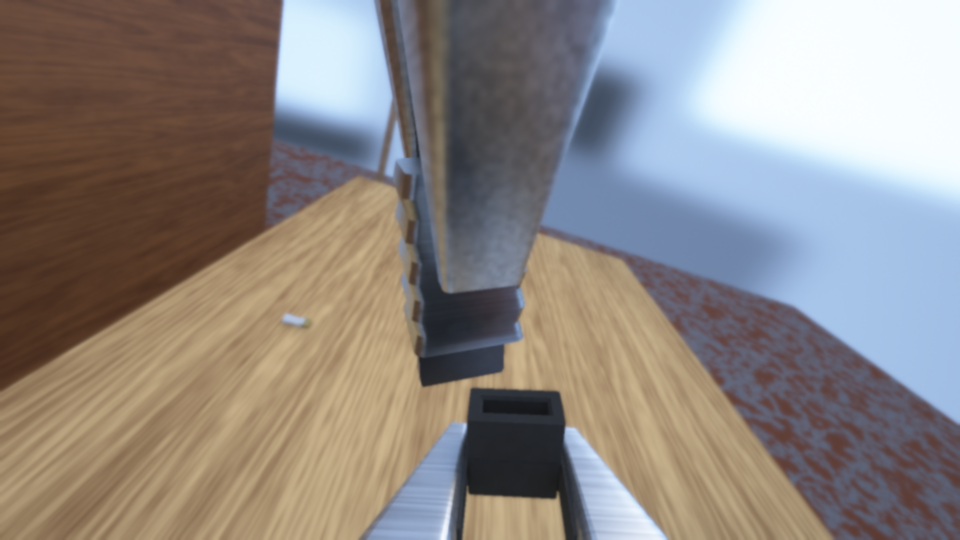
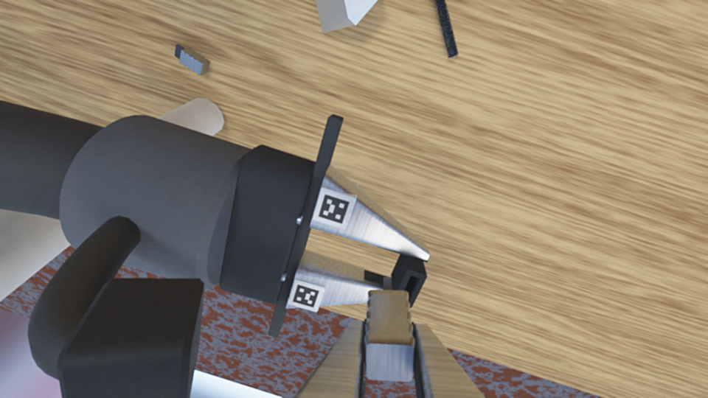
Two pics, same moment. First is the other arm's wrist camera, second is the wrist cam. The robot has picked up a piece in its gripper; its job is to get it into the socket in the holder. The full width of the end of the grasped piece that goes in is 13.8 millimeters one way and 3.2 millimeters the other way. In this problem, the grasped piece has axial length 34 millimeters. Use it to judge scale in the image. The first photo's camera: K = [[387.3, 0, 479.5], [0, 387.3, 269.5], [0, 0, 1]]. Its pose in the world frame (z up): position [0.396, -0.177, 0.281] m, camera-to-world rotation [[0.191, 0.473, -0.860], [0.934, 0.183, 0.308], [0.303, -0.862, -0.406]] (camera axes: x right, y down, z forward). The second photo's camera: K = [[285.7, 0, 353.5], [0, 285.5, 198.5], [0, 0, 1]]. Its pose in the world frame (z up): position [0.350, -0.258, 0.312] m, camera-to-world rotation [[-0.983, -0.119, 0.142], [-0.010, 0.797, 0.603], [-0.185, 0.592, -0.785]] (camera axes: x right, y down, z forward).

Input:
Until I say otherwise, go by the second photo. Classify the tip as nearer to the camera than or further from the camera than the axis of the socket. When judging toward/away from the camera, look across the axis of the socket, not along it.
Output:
nearer
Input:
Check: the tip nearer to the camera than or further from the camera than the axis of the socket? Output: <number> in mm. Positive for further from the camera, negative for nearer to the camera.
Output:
-16.1
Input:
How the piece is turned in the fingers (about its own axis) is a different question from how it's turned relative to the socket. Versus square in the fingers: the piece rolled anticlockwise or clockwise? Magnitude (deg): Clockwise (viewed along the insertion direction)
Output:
1° anticlockwise
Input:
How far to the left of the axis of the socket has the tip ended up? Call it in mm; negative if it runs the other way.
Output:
+10.0
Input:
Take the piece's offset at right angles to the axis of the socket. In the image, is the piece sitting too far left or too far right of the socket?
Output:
Left
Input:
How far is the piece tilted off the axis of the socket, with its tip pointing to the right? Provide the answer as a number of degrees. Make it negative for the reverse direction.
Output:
0
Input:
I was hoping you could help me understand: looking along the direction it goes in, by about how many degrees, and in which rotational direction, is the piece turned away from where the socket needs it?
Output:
20° counterclockwise
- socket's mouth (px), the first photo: x=515, y=405
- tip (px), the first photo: x=461, y=373
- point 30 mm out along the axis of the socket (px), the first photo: x=521, y=284
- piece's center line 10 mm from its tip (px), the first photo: x=460, y=321
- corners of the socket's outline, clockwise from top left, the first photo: x=483, y=397, x=547, y=399, x=549, y=413, x=482, y=410
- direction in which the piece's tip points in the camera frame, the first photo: [0.00, 0.92, 0.40]
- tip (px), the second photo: x=387, y=290
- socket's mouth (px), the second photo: x=409, y=289
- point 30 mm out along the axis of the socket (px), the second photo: x=416, y=337
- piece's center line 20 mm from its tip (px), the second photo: x=388, y=327
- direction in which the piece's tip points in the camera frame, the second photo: [0.09, -0.34, 0.93]
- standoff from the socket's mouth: 20.8 mm
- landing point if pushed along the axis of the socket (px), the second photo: x=386, y=262
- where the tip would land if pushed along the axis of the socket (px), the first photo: x=463, y=463
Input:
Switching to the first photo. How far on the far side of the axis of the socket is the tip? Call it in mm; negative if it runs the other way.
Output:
-15.8
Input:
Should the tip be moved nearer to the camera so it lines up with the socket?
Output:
no
